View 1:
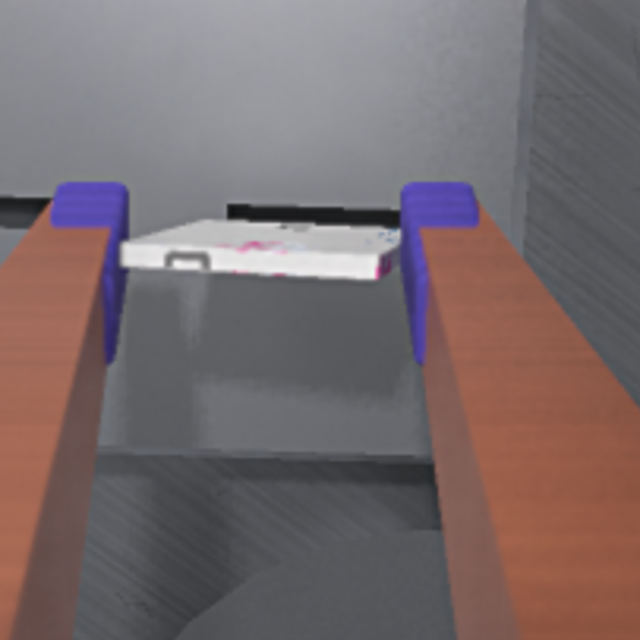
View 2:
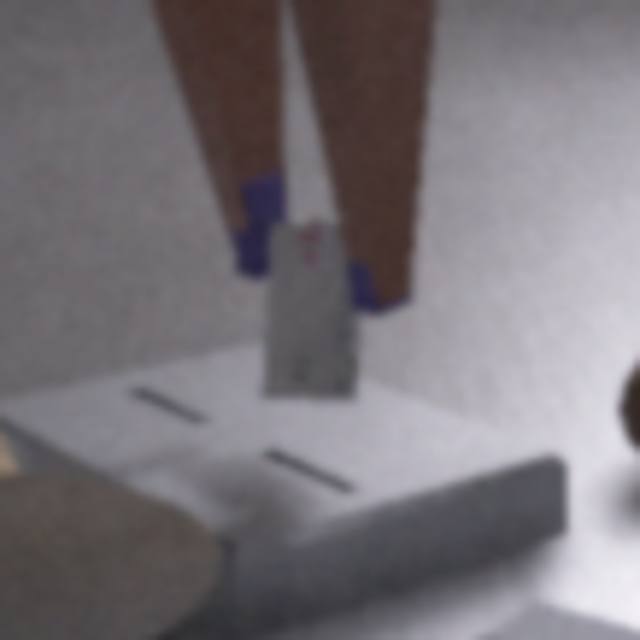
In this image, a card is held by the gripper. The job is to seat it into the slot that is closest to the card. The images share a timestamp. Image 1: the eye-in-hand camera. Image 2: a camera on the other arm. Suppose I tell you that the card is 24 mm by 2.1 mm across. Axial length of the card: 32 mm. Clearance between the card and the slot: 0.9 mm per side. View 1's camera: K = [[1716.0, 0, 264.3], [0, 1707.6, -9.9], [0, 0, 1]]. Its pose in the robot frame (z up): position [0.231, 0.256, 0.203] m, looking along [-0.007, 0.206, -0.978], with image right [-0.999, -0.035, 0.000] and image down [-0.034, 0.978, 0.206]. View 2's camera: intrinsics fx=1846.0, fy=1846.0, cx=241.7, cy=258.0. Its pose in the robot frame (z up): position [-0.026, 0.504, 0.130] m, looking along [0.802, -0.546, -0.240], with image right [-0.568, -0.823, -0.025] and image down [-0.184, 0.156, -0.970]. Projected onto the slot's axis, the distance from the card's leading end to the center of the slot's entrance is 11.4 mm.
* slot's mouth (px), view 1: x=338, y=223
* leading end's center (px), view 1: x=312, y=234
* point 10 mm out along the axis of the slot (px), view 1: x=342, y=254
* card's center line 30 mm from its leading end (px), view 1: x=250, y=259
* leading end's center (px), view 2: x=308, y=400
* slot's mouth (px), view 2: x=308, y=470
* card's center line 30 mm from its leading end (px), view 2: x=317, y=231
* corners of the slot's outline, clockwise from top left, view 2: x=257, y=453, x=274, y=448, x=362, y=488, x=344, y=493
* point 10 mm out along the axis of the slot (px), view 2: x=307, y=416
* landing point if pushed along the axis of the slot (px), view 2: x=309, y=461
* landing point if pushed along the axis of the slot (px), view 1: x=309, y=200

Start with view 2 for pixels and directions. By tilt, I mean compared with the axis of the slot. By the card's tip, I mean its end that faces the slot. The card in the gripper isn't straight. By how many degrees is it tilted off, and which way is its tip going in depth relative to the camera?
19°, tip toward the camera

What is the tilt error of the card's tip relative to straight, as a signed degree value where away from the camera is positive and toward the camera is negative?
-19°

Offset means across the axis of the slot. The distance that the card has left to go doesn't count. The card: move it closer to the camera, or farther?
Closer

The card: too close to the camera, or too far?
Too far

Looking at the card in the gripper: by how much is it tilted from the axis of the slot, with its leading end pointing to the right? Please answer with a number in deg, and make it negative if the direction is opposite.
-4

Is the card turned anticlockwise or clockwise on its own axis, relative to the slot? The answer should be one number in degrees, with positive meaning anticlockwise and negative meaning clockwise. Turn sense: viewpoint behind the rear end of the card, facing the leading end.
2

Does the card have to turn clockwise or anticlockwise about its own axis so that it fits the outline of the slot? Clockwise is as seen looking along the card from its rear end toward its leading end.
clockwise
